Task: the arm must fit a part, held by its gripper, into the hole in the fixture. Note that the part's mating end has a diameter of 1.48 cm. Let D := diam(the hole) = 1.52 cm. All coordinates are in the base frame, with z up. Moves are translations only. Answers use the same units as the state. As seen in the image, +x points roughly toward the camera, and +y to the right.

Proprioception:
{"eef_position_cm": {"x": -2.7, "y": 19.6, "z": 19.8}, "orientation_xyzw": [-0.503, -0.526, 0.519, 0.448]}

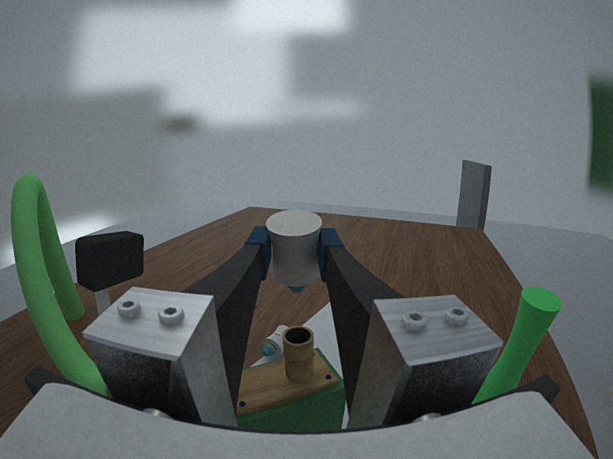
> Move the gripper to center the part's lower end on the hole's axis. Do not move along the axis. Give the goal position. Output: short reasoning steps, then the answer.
Now at {"x": -2.7, "y": 19.6, "z": 19.8}
Move by {"x": 0.9, "y": 0.1, "z": 0.0}
x: -2.7 + 0.9 = -1.8
y: 19.6 + 0.1 = 19.7
z: 19.8 + 0.0 = 19.8
Final answer: {"x": -1.8, "y": 19.7, "z": 19.8}
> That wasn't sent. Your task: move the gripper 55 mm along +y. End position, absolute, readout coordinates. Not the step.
{"x": -2.7, "y": 25.1, "z": 19.8}
